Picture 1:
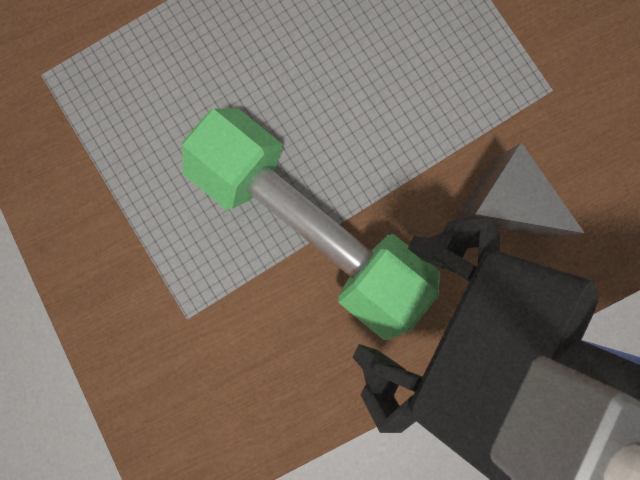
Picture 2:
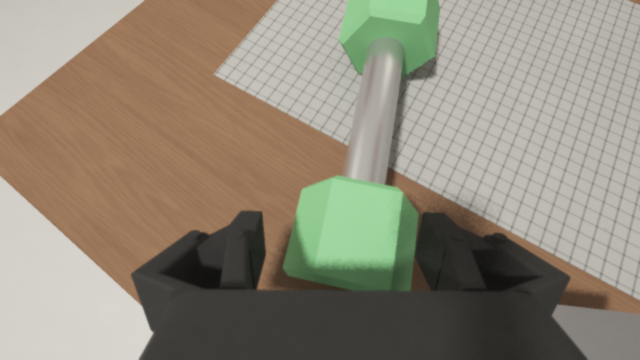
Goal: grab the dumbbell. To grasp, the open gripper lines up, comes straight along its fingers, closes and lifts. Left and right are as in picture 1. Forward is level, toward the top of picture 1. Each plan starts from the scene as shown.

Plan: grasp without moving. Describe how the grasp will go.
It slips out of the fingers as they lift.

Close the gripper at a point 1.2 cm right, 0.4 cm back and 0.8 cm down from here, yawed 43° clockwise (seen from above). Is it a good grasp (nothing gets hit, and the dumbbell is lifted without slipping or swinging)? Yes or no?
No
